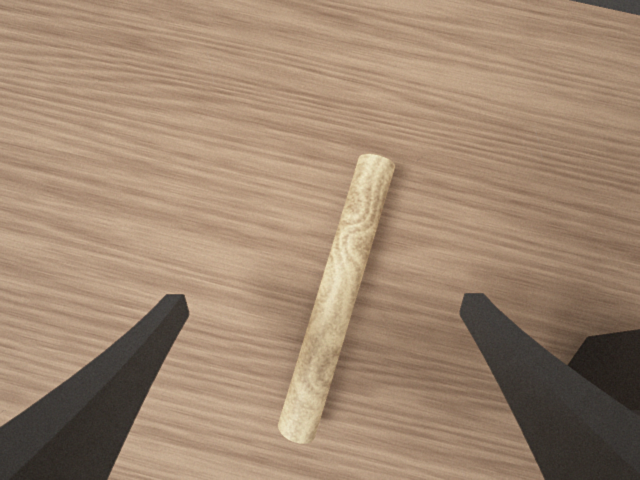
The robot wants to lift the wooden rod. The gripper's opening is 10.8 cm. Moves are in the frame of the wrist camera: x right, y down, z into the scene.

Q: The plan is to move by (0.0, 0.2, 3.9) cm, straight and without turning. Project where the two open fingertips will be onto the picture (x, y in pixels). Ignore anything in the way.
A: (222, 291) and (425, 290)

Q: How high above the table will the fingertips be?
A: -0.4 cm

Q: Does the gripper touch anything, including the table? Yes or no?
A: Yes

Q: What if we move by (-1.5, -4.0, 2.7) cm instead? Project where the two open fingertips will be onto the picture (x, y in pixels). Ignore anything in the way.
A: (183, 209) and (403, 208)
